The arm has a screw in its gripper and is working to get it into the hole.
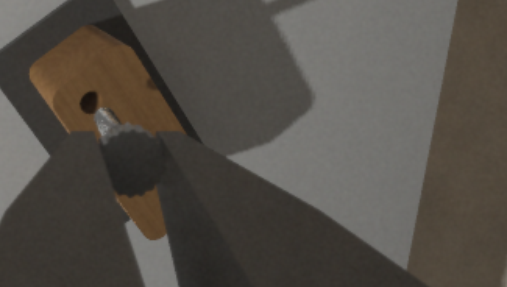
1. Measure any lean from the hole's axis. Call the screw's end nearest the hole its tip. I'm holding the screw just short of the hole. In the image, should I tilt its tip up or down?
Up
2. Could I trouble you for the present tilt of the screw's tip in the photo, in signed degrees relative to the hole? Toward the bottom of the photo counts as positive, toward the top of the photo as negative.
+7.7°
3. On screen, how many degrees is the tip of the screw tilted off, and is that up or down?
7.7°, down
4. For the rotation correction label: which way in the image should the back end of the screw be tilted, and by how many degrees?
Right, 13.4°
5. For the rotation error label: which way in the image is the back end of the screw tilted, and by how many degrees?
Left, 13.4°
